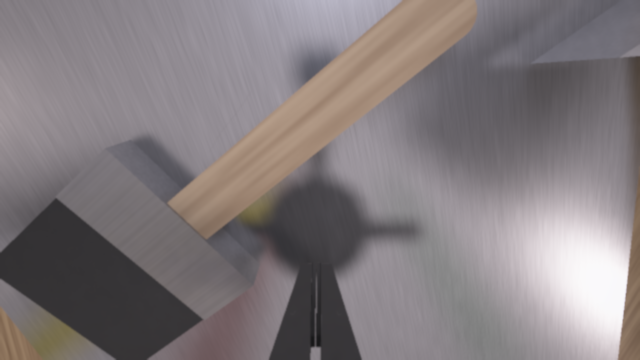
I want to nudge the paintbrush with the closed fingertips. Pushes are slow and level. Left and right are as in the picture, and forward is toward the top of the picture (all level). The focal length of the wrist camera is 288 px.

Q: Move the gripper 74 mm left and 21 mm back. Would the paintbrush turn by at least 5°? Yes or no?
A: Yes
